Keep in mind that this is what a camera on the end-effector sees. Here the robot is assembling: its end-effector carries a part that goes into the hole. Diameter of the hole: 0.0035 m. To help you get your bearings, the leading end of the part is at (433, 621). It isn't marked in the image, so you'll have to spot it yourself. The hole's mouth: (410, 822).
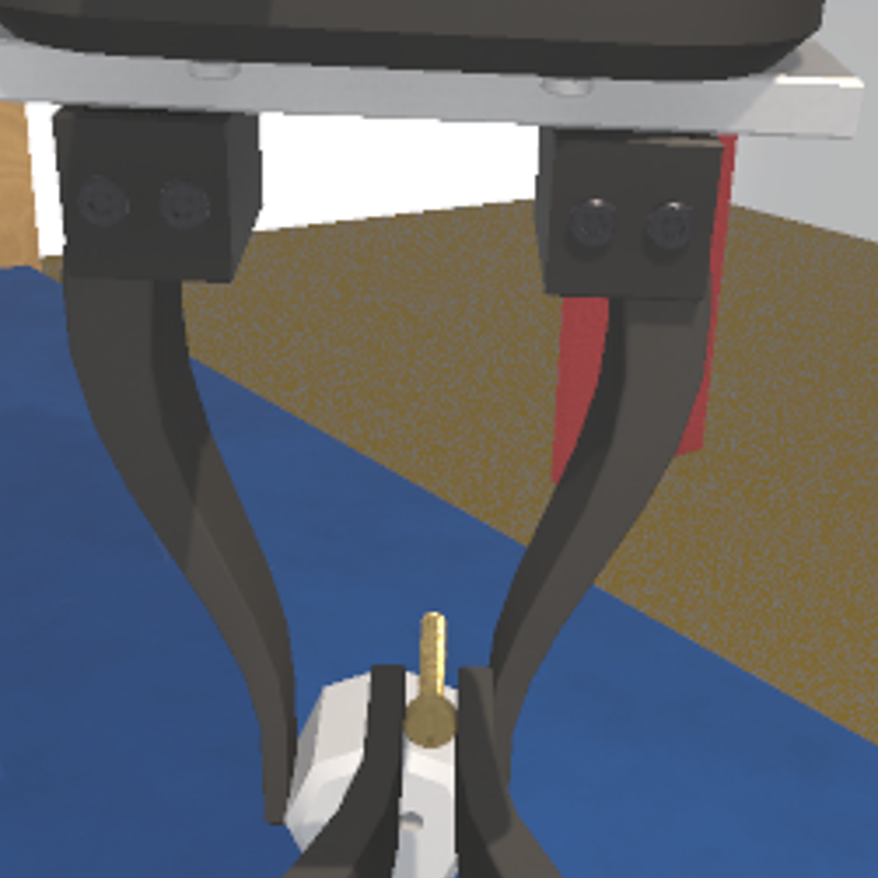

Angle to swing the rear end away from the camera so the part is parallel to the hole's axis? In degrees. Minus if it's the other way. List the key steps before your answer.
If it were straight, the part would be seen about 31° from end-on
It's seen about 31° from end-on
Its rear end leans 31 - 31 = 0°
Answer: 0
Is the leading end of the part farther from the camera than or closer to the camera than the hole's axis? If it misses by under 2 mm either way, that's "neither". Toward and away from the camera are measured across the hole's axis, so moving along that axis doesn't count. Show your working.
Leading end at (433, 621), hole at (410, 822)
Gap along the axis ≈ 1.6 mm
Pushed straight in, it lands at (433, 614)
Its miss has a component of 208.1 px closer to the camera
Scale that way ≈ 6.48 px/mm
Offset = 208.1 / 6.48 = 32.1 mm
Answer: closer
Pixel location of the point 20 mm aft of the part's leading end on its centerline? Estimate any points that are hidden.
(430, 717)
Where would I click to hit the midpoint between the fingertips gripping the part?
(431, 699)
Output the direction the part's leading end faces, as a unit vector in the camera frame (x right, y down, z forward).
[-0.03, -0.48, 0.87]
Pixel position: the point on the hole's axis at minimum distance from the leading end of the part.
(410, 830)
